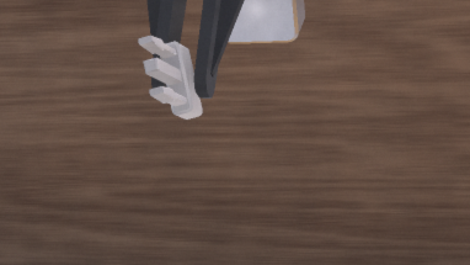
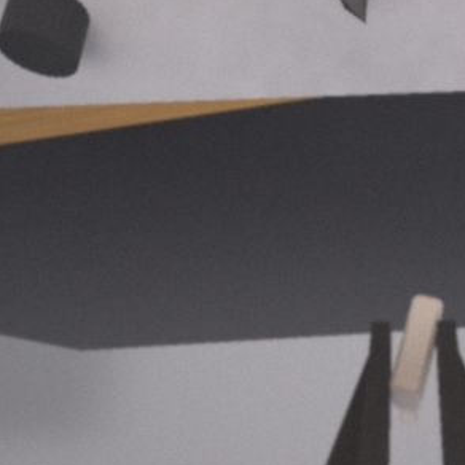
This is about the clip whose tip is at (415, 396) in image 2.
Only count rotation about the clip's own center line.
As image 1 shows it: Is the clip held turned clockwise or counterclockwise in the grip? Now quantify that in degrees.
counterclockwise, 15.2 degrees
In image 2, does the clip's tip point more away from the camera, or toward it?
away
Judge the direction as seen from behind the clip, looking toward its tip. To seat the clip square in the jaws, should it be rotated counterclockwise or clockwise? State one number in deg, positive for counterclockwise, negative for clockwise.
15.2
